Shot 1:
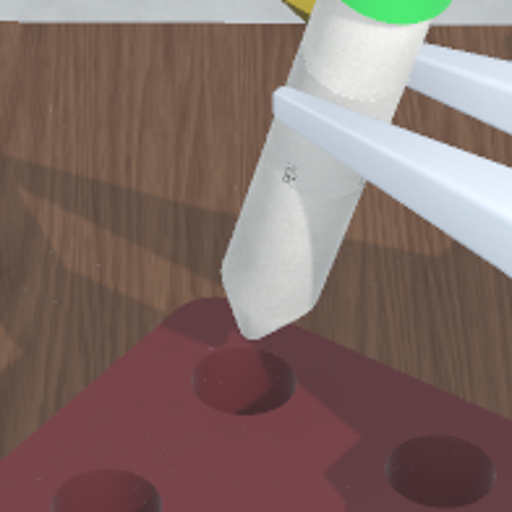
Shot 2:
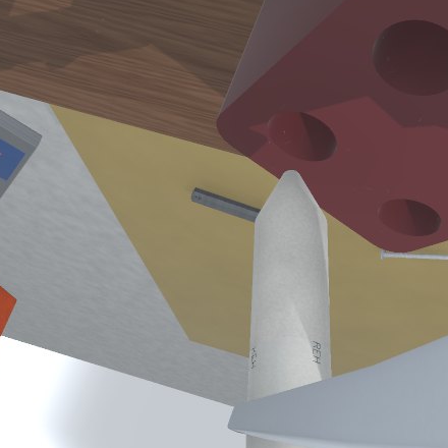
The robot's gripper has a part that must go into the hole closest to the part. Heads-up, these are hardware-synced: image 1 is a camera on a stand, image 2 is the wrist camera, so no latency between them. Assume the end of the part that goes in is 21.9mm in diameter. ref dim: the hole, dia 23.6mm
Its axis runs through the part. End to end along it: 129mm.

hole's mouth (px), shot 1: (243, 380)
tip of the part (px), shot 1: (251, 329)
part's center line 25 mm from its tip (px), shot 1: (276, 264)
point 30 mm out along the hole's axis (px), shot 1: (246, 274)
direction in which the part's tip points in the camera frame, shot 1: [-0.17, 0.60, 0.78]
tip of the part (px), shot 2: (291, 176)
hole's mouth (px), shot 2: (302, 137)
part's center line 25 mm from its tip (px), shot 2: (290, 240)
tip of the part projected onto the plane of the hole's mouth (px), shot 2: (305, 135)
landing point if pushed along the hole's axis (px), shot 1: (250, 384)
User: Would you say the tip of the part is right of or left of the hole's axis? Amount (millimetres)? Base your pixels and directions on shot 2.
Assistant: 1 mm right
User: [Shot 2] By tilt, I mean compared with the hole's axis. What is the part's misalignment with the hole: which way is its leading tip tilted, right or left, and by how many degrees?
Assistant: Left, 14 degrees
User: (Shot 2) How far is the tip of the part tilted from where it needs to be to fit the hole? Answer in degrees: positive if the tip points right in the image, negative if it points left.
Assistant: -14°
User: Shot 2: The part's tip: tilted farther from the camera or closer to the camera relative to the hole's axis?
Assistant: farther
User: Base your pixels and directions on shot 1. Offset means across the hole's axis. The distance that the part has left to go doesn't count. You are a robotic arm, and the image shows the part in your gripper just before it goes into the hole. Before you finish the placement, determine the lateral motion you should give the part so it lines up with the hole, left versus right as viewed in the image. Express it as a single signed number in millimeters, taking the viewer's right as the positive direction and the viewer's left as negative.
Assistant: -2 mm
